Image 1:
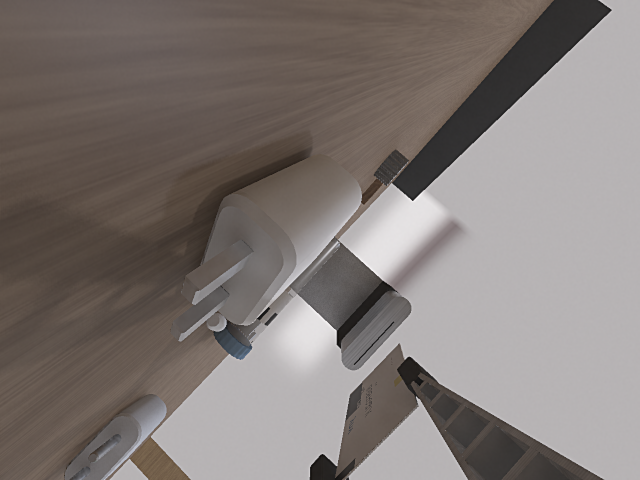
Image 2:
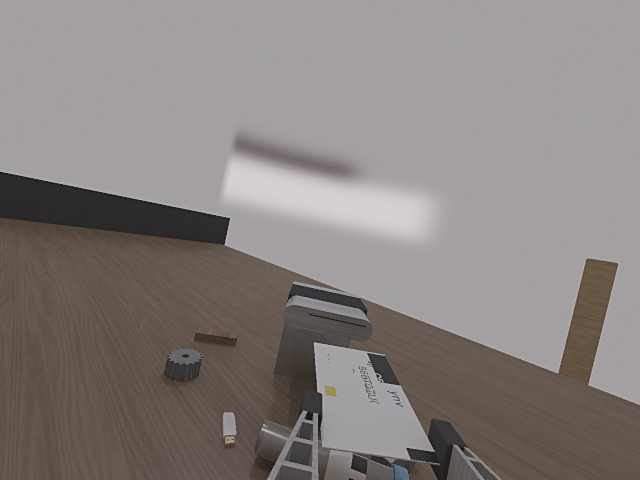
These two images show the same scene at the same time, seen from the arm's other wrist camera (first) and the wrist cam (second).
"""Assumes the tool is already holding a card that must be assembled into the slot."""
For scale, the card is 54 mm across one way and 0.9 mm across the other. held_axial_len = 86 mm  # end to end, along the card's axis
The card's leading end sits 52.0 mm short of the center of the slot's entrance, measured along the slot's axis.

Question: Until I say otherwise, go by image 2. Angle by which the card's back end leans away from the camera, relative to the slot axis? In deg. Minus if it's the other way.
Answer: 8
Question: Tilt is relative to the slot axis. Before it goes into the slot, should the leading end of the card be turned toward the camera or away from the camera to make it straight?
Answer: away
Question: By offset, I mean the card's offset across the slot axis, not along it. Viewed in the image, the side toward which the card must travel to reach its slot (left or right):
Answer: Left
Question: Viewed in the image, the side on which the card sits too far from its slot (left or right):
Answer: Right
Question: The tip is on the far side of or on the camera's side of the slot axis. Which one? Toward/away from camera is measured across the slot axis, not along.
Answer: far side
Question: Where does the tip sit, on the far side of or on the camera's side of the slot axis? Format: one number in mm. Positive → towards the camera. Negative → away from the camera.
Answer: -5.5
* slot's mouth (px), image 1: [374, 343]
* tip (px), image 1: [374, 369]
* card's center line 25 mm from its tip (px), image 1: [374, 384]
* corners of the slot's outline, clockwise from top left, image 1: [392, 322], [393, 323], [355, 364], [354, 363]
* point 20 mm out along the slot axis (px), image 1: [377, 351]
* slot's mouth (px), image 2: [337, 320]
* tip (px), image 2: [349, 348]
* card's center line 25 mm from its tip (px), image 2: [355, 369]
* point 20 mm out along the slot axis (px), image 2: [339, 328]
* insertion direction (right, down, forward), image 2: [0.00, -0.03, 1.00]
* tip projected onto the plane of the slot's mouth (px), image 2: [342, 325]
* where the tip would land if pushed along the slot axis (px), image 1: [367, 345]
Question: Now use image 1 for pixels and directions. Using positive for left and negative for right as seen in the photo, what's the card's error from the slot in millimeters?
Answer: +6.5 mm
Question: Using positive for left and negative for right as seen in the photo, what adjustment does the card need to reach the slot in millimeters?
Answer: -6.5 mm
